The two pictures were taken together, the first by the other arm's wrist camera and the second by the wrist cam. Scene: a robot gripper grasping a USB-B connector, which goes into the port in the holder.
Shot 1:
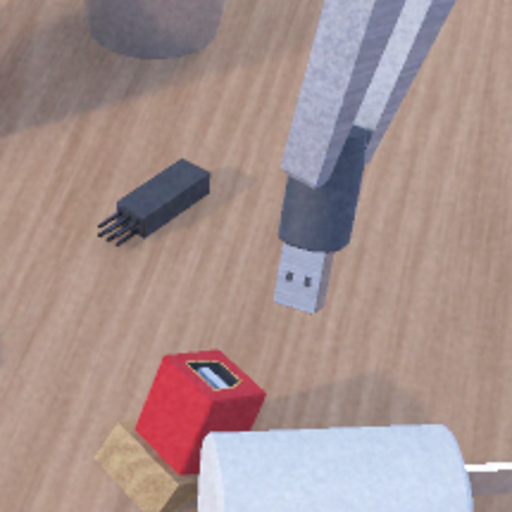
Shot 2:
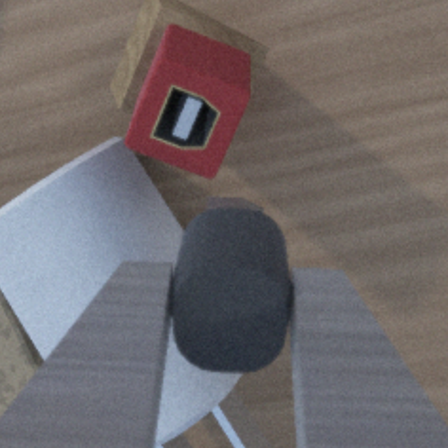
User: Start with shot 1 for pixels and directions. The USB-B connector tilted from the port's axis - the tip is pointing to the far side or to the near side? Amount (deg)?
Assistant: 4° to the near side
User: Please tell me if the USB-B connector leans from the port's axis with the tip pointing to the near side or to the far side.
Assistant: Near side
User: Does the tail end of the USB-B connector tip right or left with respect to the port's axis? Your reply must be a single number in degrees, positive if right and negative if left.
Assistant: -13
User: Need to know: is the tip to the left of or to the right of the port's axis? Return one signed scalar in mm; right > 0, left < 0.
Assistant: 9.3
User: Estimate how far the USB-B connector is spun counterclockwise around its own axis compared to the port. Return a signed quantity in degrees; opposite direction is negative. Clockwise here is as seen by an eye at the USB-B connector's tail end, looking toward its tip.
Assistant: 20
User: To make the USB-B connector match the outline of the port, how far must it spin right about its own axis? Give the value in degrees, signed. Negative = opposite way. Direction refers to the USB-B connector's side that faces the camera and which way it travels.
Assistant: -20
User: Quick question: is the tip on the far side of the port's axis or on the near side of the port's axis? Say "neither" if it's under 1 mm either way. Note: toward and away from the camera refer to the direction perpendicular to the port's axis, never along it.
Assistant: Far side
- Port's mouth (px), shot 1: (215, 374)
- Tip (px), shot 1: (301, 303)
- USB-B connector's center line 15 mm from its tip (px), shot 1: (316, 225)
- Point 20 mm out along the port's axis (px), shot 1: (254, 282)
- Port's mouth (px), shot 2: (186, 120)
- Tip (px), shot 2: (234, 227)
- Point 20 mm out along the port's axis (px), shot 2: (176, 183)
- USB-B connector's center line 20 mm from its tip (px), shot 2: (232, 277)
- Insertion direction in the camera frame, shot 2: [0.03, -0.25, 0.97]
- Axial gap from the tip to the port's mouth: 17.4 mm
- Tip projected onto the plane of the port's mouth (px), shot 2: (237, 168)
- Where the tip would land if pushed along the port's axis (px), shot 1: (267, 382)
